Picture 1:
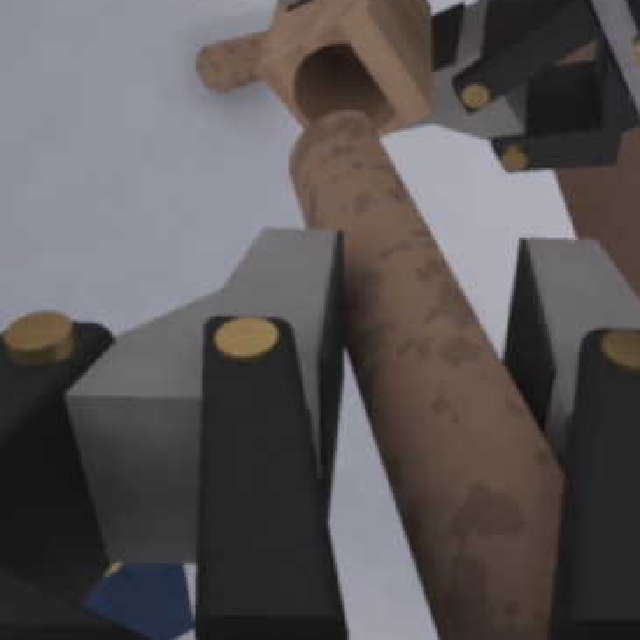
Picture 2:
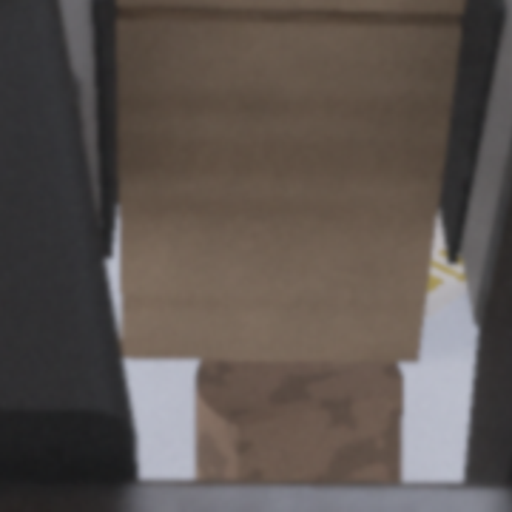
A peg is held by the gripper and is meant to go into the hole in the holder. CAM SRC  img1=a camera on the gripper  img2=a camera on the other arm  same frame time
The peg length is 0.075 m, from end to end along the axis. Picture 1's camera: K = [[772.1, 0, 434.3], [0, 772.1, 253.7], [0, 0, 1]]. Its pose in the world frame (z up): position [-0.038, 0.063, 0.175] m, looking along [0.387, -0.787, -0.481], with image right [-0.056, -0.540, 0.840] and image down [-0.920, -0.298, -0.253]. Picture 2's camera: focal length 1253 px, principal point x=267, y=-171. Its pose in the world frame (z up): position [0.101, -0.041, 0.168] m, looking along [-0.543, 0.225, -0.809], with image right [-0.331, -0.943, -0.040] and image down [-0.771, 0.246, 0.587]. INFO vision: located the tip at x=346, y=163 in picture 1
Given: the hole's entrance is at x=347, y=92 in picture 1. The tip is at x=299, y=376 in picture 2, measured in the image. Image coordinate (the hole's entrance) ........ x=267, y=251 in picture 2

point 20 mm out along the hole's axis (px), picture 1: x=336, y=174
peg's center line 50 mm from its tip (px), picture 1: x=463, y=424
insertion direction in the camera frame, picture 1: [-0.01, -0.69, 0.72]
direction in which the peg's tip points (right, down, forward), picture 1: [-0.30, -0.56, 0.77]
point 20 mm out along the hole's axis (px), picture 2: x=256, y=446
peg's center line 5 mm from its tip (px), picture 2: x=298, y=436
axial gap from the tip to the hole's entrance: 13.5 mm
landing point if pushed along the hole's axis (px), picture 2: x=308, y=241
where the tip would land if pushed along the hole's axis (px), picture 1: x=352, y=110
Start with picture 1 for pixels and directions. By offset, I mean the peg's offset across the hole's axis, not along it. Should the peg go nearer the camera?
Yes
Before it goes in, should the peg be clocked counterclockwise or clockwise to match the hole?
counterclockwise
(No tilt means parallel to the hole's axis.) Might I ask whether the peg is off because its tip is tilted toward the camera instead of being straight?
No
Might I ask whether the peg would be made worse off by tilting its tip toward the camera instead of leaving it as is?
No
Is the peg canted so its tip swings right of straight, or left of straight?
Left
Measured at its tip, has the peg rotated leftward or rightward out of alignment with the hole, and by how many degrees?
Leftward, 15°
